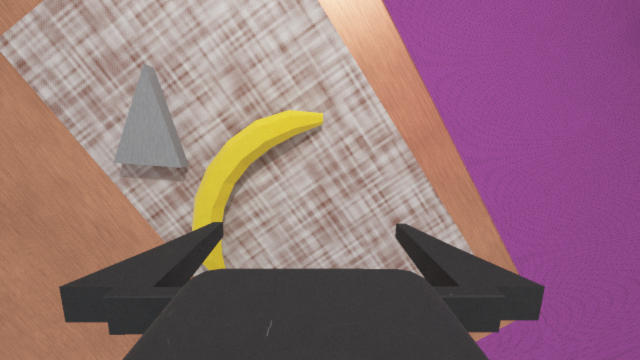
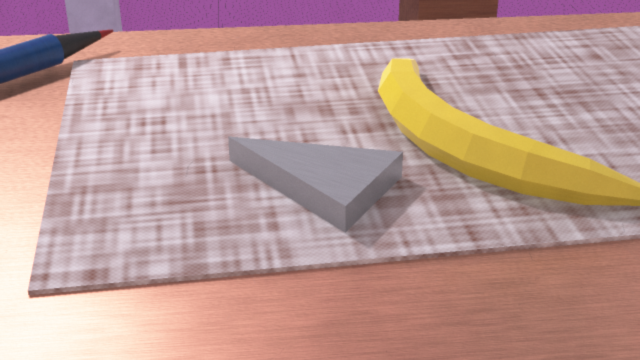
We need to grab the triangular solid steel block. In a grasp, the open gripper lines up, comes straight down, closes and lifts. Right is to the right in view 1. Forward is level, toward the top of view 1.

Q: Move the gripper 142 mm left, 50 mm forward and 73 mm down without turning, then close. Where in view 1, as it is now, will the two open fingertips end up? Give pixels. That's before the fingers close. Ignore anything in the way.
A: (78, 143) and (208, 145)

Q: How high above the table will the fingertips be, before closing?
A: 3 mm

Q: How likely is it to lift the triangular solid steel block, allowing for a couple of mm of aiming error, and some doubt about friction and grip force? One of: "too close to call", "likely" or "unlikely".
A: likely

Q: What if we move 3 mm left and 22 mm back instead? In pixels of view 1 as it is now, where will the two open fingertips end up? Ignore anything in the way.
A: (220, 262) and (388, 262)

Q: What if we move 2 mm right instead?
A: (225, 228) and (398, 229)

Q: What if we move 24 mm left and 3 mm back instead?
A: (185, 234) and (358, 235)

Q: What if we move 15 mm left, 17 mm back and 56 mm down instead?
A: (228, 224) and (357, 225)
